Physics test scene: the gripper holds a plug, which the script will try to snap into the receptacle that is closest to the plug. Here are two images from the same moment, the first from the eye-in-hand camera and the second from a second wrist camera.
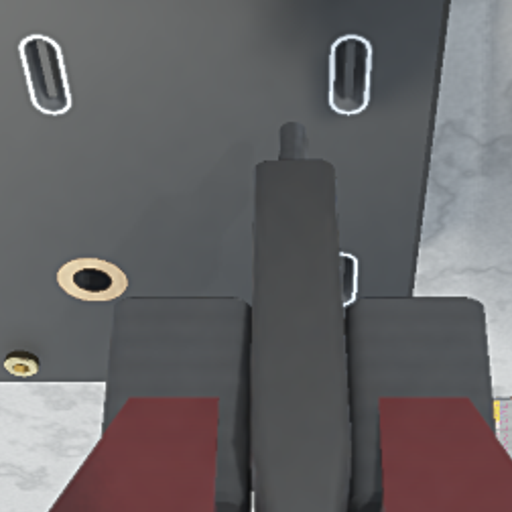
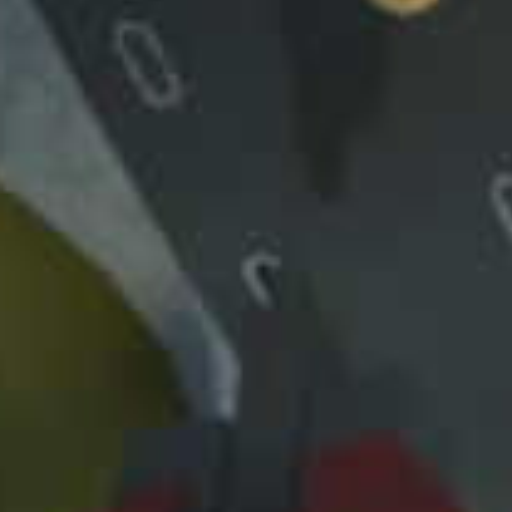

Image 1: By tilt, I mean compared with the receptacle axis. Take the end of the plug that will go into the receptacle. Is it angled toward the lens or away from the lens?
Away from the lens
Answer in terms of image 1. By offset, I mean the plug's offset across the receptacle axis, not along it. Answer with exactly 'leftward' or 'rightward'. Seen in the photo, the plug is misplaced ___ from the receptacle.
leftward
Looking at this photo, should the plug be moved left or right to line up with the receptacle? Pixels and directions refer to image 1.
It should be moved right.
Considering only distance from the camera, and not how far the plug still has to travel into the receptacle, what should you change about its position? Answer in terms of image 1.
Move it closer to the camera
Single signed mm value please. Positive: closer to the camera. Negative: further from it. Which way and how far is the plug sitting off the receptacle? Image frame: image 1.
-3.5
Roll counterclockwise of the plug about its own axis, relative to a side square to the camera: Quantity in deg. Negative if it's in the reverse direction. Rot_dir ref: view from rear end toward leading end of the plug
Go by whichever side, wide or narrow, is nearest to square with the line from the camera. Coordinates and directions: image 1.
-1
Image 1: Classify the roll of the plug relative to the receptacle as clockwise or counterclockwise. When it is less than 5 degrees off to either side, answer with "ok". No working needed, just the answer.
ok
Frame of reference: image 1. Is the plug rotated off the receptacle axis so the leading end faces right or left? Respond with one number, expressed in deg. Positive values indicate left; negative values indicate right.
+1
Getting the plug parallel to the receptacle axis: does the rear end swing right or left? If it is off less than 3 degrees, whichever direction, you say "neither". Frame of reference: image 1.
neither
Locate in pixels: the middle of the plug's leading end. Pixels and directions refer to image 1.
(292, 157)
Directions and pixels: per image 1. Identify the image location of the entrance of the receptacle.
(349, 75)
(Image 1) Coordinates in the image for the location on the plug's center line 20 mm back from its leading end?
(296, 317)
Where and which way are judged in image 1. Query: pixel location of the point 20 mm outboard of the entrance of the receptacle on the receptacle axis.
(355, 249)
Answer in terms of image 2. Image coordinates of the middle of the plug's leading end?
(301, 287)
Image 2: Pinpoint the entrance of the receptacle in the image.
(276, 291)
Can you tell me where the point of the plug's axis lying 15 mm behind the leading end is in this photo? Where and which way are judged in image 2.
(295, 392)
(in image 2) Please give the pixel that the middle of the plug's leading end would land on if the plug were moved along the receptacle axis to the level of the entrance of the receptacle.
(306, 252)
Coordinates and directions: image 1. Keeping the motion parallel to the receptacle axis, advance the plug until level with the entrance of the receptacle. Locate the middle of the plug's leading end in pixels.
(293, 105)
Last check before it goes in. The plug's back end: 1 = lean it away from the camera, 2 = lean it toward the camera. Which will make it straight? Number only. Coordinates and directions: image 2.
2
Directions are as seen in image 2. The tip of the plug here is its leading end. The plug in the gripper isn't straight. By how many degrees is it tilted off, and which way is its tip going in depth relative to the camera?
8°, tip toward the camera
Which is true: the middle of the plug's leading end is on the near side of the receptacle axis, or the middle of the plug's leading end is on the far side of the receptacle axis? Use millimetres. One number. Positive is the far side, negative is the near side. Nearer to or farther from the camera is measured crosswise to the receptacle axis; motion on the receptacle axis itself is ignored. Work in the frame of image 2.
-5.8
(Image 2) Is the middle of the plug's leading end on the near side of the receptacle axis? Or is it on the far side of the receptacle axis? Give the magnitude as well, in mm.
5.8 mm to the near side
